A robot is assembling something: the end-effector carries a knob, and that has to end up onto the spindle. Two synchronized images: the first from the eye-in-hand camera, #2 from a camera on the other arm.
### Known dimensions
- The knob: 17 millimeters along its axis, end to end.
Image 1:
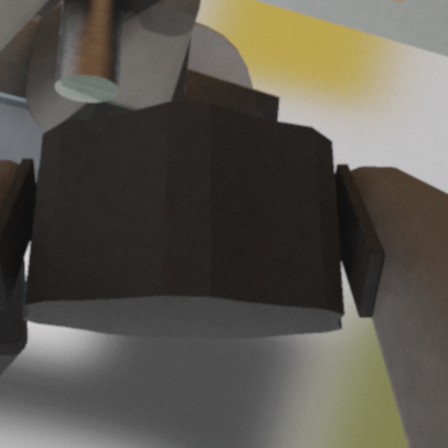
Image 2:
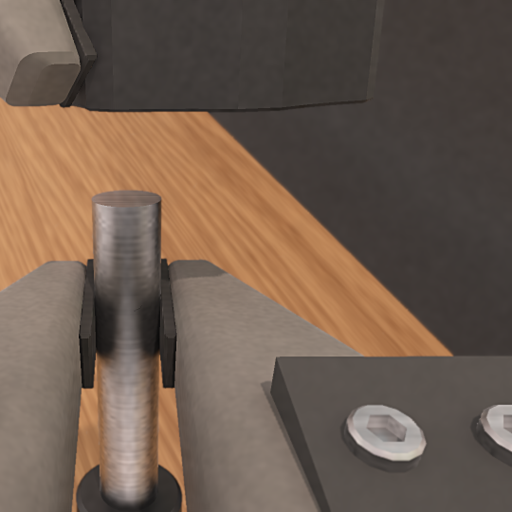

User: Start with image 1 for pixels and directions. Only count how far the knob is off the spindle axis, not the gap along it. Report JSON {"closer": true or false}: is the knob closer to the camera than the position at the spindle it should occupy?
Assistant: {"closer": true}

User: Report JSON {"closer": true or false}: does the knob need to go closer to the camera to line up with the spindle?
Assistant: {"closer": false}

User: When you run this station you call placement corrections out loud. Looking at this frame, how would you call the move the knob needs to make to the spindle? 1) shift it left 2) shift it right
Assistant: 1

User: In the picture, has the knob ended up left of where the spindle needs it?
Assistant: No
